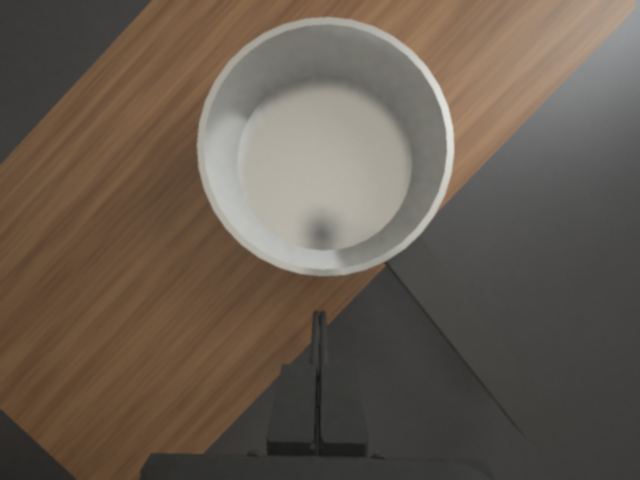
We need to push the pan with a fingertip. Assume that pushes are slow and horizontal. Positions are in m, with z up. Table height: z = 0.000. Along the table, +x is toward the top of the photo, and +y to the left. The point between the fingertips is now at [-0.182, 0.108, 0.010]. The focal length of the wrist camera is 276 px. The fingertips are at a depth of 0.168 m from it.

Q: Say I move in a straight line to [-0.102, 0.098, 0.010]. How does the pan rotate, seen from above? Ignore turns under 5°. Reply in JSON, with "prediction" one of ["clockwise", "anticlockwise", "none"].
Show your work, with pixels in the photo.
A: The push goes from [319, 326] to [336, 193].
In the photo, it goes mostly up.
The center of mass is at [338, 176].
The push's line passes through the center of mass.
Pushing up, through the center of mass, slides it with almost no turn.
Answer: {"prediction": "none"}
